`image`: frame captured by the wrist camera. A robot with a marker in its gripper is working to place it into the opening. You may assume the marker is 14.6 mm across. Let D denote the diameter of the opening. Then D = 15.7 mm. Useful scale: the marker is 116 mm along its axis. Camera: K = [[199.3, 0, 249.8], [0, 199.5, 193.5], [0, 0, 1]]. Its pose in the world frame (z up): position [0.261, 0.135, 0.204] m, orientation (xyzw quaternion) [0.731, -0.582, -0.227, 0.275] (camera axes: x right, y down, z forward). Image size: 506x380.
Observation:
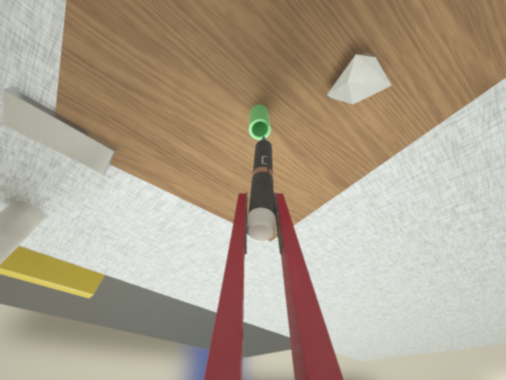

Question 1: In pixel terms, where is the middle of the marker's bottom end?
[263, 136]

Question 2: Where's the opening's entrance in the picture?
[259, 129]

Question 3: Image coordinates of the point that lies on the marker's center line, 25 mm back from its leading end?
[263, 148]

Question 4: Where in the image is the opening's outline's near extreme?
[259, 121]

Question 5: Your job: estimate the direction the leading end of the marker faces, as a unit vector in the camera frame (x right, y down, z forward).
[0.07, -0.64, 0.77]

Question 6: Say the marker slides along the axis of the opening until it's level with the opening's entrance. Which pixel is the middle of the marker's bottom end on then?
[263, 133]

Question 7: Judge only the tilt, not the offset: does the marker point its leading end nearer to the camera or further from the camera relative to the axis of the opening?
further

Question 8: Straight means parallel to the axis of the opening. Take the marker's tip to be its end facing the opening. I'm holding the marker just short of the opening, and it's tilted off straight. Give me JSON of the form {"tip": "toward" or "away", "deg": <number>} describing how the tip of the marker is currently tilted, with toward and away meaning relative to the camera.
{"tip": "away", "deg": 3}

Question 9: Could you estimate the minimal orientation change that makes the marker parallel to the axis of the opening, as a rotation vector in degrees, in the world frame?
[4, -1, 0]

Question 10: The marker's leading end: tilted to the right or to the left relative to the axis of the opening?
right

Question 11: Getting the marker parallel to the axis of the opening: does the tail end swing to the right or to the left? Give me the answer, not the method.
right

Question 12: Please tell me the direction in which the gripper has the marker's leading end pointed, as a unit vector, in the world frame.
[-0.03, -0.06, -1.00]

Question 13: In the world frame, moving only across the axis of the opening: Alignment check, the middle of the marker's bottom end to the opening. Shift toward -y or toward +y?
+y

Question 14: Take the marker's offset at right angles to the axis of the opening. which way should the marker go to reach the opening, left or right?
left

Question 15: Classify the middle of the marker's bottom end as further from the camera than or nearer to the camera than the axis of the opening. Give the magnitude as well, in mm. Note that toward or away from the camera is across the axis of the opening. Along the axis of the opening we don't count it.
4 mm further

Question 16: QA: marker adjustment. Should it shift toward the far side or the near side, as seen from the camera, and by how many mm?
Near side, 4 mm
